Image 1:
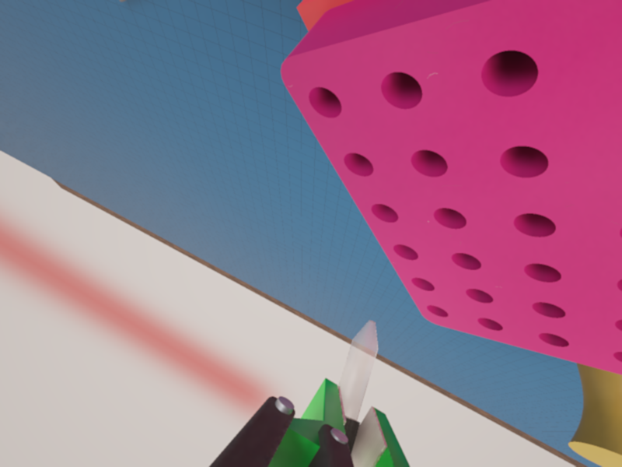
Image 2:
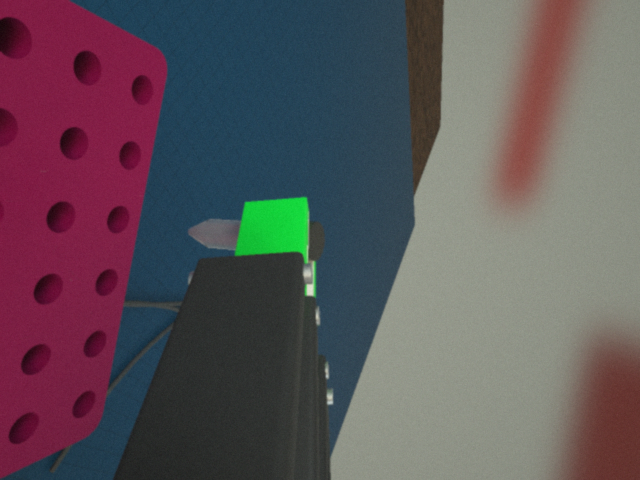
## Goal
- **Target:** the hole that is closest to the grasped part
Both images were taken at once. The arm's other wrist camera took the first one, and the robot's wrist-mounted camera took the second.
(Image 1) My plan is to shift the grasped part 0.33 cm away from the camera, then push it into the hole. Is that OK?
Not yet. That move goes the wrong way. Swing the grasped part's tail end 8° left and 6° towards the camera, pivoting on its leading end. Move the grasped part 0.33 cm towards the camera. Then push it straight in.
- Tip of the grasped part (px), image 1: (372, 321)
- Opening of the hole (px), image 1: (405, 252)
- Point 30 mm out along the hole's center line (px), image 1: (375, 317)
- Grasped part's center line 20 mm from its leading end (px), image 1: (355, 374)
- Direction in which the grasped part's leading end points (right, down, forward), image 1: [0.34, -0.88, 0.34]
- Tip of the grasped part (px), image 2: (190, 231)
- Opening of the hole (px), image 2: (118, 219)
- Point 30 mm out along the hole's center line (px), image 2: (183, 238)
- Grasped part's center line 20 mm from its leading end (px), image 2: (238, 235)
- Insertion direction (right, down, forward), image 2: [-0.90, -0.22, 0.37]
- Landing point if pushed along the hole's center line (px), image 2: (124, 213)
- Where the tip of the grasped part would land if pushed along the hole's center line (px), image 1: (403, 255)
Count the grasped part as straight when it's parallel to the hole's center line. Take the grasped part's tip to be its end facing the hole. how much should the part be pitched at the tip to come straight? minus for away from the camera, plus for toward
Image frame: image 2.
+5°
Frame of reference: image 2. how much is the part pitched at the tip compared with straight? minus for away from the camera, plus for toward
-5°
